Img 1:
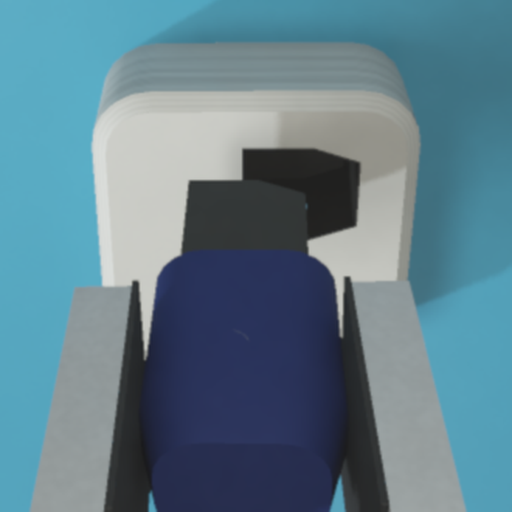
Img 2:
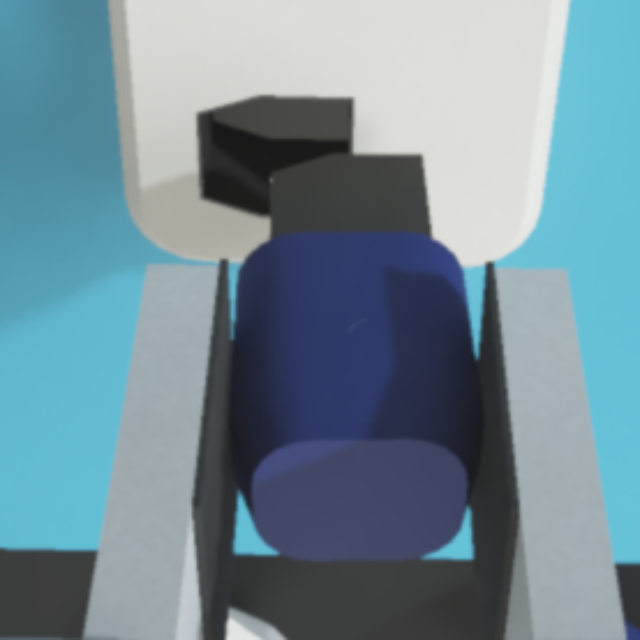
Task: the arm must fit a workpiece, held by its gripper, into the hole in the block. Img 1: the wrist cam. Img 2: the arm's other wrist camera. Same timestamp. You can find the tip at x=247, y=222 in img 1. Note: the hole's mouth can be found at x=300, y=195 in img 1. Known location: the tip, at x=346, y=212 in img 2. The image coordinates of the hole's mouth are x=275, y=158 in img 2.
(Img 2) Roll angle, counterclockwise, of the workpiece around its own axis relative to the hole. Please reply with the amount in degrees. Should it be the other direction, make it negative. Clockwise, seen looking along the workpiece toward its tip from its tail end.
1
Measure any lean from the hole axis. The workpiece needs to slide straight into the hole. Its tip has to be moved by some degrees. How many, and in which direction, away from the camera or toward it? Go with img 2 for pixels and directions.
2 degrees, toward the camera.
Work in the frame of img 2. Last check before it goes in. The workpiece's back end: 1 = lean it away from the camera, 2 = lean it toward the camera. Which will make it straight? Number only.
1
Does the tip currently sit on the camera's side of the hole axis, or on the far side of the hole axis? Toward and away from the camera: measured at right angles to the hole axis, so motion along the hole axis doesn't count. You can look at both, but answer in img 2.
far side
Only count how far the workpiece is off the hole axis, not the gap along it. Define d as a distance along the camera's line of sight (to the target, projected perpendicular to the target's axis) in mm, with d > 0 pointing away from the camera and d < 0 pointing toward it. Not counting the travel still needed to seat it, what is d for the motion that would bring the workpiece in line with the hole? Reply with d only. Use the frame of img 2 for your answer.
-0.7
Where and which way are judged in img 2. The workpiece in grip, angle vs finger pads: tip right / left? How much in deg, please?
2 degrees left
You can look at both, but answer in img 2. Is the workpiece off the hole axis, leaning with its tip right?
no
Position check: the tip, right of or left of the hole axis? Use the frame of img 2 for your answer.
right
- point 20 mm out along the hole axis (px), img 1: x=313, y=308
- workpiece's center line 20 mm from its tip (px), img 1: x=244, y=353
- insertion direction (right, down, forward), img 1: [0.00, -0.45, 0.89]
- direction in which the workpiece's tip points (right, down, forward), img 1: [0.04, -0.48, 0.88]
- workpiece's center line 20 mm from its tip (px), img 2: x=352, y=358
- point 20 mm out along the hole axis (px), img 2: x=264, y=299
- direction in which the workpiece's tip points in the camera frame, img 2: [-0.03, -0.64, 0.76]
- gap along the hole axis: 6.6 mm
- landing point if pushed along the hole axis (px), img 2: x=346, y=168
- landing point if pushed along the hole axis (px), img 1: x=246, y=189
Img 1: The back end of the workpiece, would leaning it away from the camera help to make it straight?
No
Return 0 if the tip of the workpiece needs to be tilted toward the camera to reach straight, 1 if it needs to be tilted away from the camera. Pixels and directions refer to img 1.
1
